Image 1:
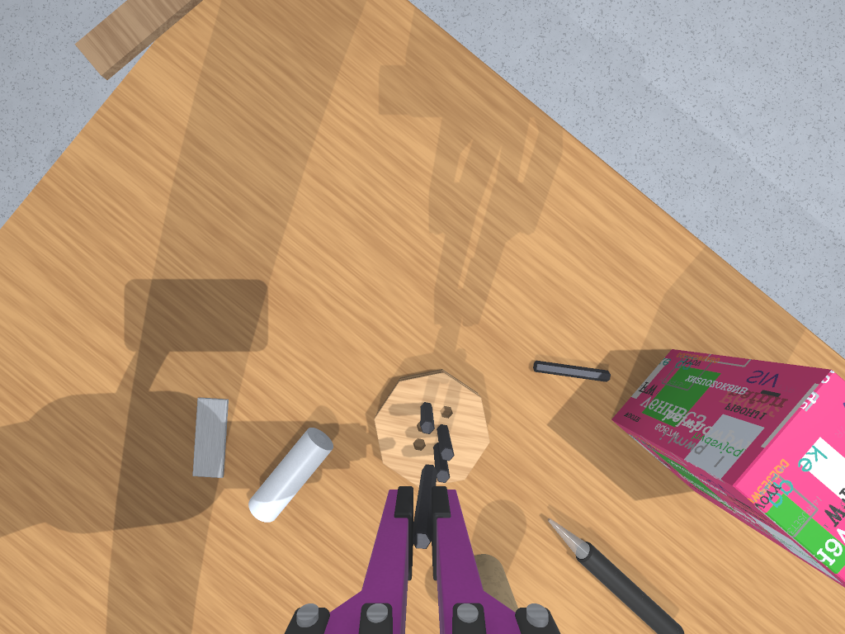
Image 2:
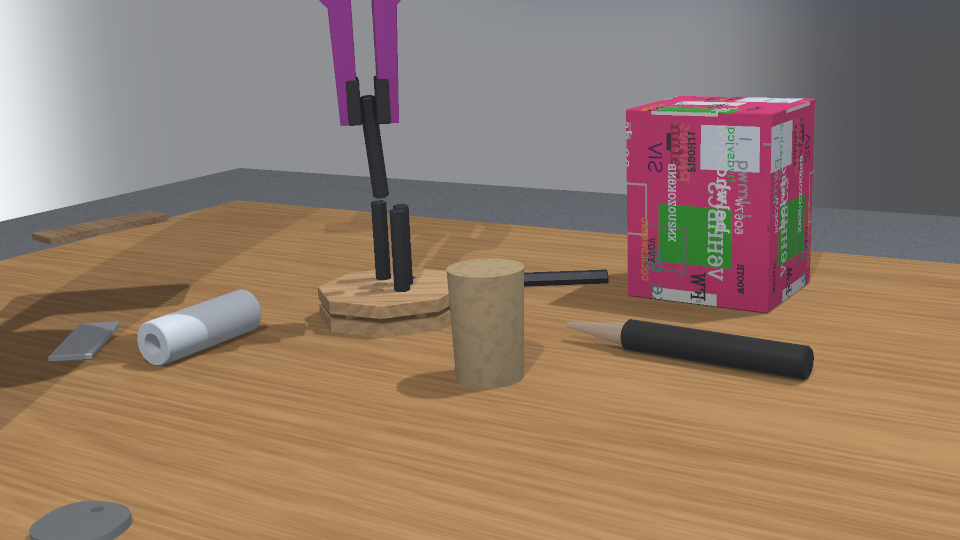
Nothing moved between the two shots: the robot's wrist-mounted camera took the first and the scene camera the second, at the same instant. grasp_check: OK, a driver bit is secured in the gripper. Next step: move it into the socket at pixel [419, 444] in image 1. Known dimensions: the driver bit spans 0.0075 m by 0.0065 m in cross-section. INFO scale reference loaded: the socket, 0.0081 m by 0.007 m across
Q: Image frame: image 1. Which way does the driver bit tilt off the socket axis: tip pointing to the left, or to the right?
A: Right
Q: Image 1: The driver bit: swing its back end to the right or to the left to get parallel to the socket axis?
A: Right
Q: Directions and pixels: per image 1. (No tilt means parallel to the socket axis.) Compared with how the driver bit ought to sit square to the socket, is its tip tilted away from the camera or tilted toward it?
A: Toward it
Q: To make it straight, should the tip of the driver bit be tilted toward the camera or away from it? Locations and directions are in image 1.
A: The tip should be tilted 6° away from the camera.
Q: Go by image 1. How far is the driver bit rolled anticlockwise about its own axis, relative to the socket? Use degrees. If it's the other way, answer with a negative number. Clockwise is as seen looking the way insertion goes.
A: 11
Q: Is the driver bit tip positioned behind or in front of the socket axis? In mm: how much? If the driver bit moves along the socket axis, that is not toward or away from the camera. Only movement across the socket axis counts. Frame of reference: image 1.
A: In front, 3 mm
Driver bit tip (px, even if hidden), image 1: (429, 470)
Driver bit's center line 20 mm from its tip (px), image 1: (426, 494)
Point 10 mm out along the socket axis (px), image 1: (419, 450)
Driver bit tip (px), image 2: (381, 196)
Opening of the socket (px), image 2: (376, 290)
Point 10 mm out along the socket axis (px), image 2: (374, 270)
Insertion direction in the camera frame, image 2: [0.04, 0.97, 0.25]
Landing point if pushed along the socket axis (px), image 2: (387, 288)
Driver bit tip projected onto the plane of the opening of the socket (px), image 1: (428, 439)
